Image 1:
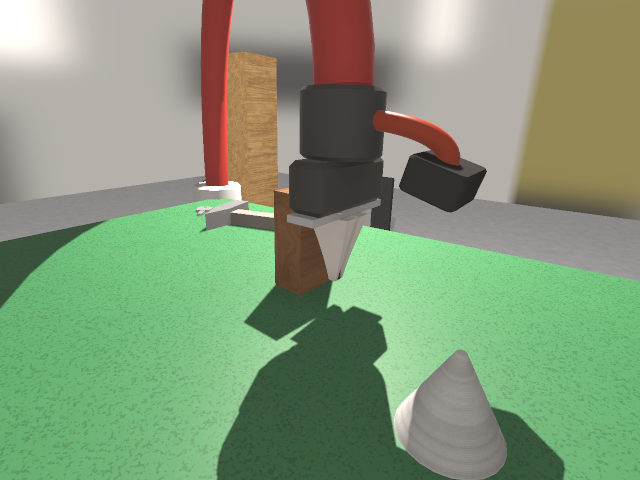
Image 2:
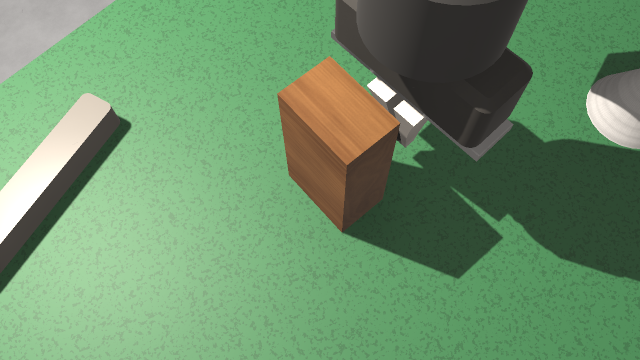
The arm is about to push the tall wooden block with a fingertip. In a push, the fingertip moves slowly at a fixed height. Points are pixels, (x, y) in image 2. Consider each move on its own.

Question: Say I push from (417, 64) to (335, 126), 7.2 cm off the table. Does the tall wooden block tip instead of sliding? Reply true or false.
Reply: true

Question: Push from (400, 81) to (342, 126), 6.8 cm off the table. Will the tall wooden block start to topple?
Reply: Yes.

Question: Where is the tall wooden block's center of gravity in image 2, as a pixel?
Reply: (336, 152)
